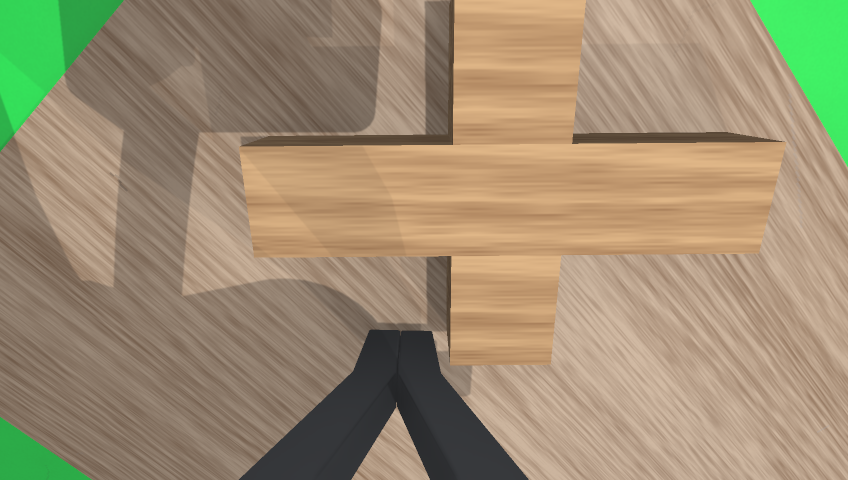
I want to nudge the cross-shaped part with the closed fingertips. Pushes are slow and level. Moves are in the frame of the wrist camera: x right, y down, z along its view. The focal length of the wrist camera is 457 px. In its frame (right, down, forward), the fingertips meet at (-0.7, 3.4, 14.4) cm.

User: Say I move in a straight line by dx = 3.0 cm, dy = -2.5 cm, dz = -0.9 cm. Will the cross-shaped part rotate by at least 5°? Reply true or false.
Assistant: true

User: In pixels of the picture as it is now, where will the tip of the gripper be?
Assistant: (499, 269)

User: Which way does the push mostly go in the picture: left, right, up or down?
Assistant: right

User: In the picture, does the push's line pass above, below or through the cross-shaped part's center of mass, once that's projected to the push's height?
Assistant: Below it
